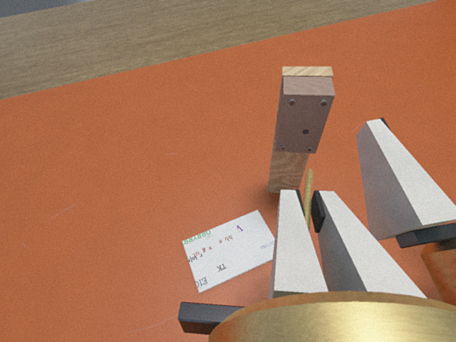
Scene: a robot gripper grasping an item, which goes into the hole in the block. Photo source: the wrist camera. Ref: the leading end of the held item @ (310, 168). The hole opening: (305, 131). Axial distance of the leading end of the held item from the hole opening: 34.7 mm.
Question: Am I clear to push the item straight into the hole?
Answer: Not yet. Tilt the item's back end 6° to the right and 10° further from the camera, pivoting on its tip. Shift the item 0.7 mm to the left and 2.3 mm further from the camera. Then guide it straight in.
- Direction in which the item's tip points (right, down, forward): [0.31, -0.66, 0.69]
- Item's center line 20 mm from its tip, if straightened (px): (312, 197)
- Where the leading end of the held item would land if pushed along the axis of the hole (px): (306, 129)
